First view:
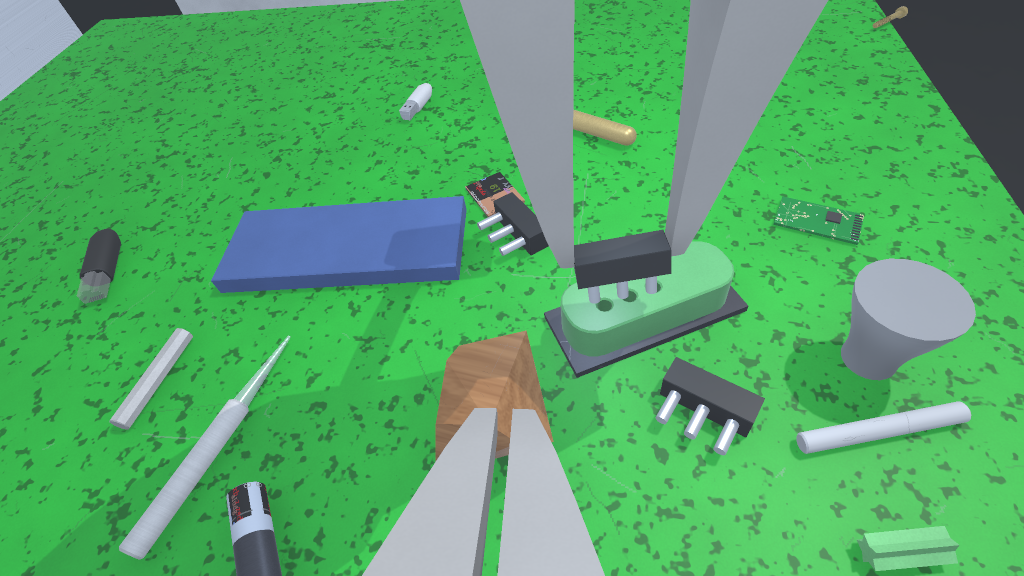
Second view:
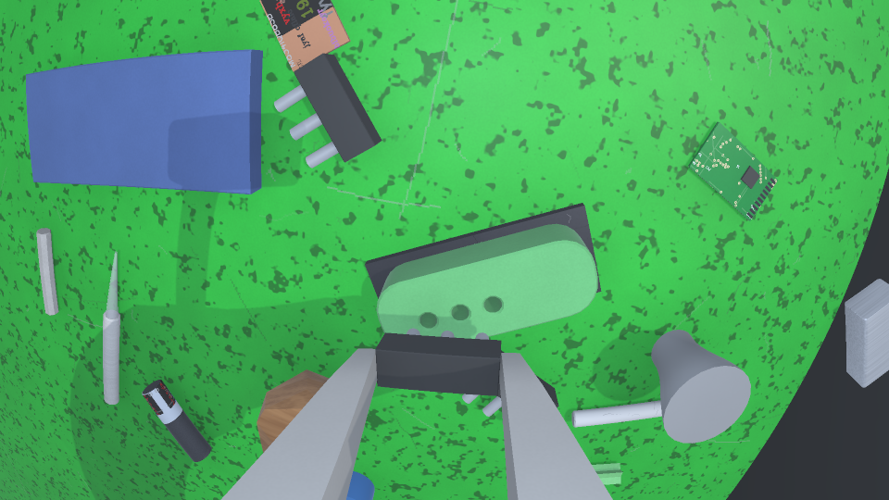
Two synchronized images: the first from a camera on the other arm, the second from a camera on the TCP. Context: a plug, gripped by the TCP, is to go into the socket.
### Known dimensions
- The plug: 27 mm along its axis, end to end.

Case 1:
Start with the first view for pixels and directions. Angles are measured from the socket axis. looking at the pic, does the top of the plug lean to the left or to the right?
left

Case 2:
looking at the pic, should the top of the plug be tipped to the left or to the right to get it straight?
right

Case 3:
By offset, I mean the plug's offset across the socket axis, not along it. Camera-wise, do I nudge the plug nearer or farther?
farther

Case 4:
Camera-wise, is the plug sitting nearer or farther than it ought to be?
nearer

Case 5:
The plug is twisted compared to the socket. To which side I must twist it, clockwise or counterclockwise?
Counterclockwise

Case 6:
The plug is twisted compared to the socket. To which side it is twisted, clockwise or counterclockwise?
Clockwise

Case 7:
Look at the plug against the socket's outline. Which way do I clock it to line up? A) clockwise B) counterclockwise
B

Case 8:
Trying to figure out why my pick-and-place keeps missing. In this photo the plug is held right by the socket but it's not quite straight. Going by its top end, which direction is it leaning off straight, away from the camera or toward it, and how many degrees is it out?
Away from the camera, 5°

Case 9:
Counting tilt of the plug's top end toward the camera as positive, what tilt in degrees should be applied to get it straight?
5°

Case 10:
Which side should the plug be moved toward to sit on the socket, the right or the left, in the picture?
right
